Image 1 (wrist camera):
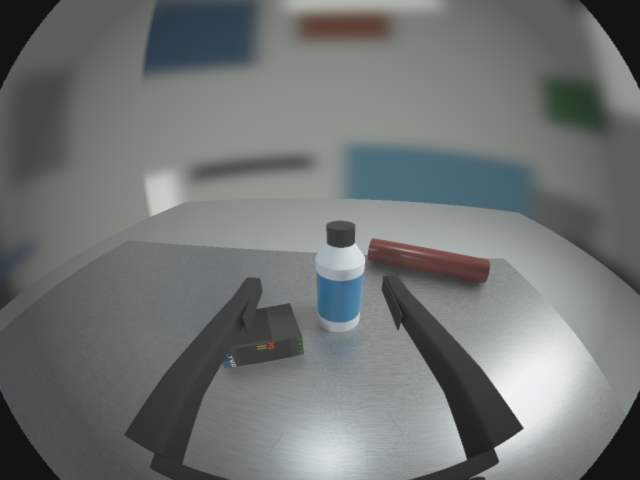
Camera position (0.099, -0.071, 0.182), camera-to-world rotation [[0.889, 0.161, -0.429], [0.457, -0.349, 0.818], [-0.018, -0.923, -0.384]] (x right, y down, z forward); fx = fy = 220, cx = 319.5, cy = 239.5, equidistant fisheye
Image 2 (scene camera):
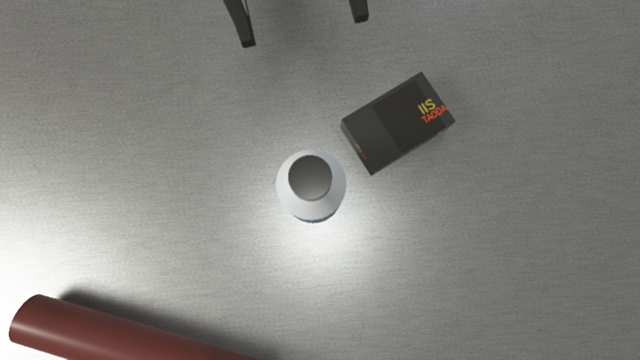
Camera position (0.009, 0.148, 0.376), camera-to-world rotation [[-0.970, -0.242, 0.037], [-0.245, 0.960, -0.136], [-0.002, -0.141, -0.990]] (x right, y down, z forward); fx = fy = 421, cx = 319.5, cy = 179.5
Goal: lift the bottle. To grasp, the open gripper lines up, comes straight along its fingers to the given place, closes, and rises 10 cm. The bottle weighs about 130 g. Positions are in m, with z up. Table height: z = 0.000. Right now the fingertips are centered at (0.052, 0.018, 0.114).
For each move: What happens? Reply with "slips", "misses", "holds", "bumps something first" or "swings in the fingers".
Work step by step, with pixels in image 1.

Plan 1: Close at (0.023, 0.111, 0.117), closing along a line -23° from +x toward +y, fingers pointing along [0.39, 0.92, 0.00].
Open fingertips: (315, 216) and (366, 233)
Their height above the table: 0.117 m
Way in: clear.
The fingers overlap it by 0.012 m from their tips.
Width at the pads: 0.026 m
Once gripped, the pads press on it about 10° from head-on.
Weight: about 130 g
Center of mass: (339, 283)
The pads can hold that.
Answer: holds
